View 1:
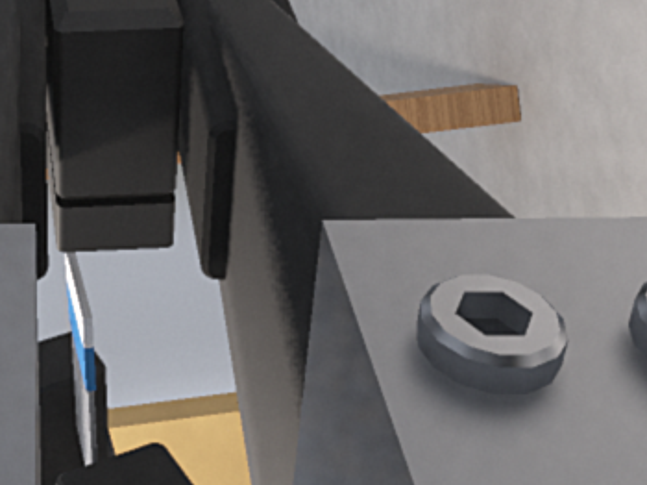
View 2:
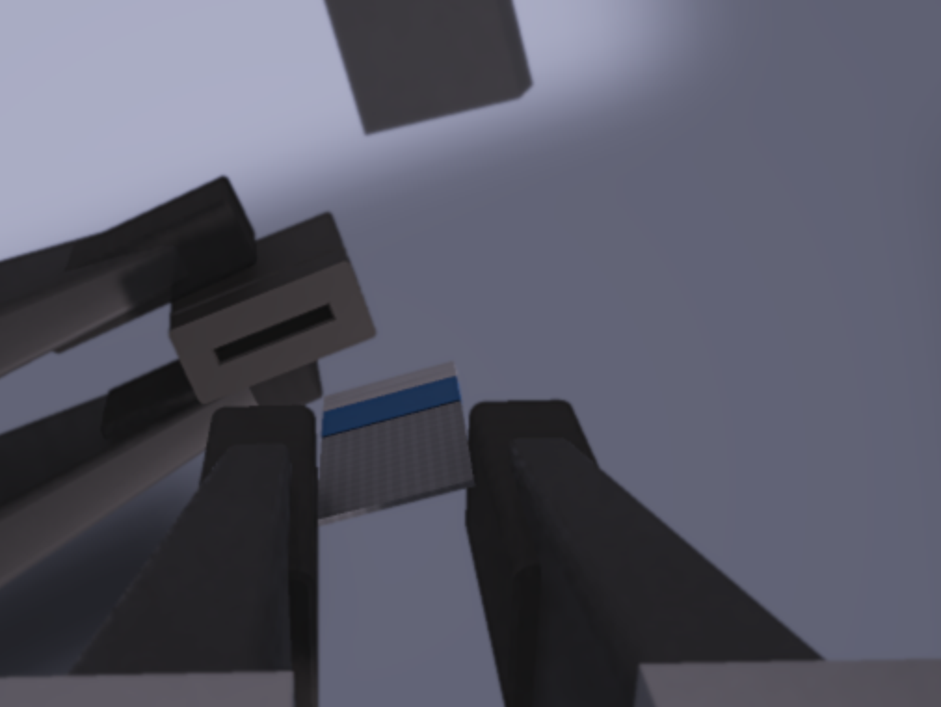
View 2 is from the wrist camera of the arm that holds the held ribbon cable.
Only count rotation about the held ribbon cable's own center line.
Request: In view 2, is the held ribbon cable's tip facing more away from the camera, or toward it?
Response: Away
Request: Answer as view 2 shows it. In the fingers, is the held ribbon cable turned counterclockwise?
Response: Yes
